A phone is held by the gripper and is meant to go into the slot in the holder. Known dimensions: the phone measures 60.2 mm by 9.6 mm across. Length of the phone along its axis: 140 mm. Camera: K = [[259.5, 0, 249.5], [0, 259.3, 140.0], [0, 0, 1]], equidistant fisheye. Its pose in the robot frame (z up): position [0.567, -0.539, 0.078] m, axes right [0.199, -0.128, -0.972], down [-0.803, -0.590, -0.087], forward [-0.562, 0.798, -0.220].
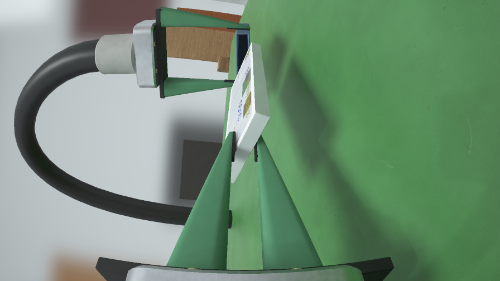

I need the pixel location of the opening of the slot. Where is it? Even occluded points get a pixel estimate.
(242, 60)

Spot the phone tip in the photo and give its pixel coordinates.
(245, 67)

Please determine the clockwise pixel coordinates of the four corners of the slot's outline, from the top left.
(238, 34), (247, 34), (247, 84), (238, 84)

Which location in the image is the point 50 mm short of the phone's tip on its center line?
(244, 88)

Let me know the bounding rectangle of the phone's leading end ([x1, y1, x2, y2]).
[231, 41, 260, 91]

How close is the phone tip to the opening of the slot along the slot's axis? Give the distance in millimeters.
Hard to tell from this far: about 17 to 48 mm. A closer look would help.

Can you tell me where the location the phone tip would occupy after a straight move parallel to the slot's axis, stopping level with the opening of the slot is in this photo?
(245, 61)

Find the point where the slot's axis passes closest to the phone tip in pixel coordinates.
(242, 66)

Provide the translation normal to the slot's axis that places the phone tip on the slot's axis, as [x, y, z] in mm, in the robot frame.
[1.2, 0.3, 2.9]

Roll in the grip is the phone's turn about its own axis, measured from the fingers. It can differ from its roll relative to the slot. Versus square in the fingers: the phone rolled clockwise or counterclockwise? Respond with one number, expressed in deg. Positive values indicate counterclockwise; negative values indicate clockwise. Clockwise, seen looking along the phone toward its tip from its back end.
-22

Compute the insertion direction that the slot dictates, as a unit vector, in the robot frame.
[0.00, 0.99, -0.11]

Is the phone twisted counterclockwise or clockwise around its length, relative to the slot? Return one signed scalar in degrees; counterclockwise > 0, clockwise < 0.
-22

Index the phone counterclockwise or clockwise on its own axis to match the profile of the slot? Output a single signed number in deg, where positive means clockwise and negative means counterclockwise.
-22

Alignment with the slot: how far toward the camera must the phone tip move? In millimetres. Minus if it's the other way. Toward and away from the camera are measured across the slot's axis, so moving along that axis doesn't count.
2

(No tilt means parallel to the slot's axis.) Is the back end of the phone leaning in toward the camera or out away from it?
away

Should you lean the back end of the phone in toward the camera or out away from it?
toward
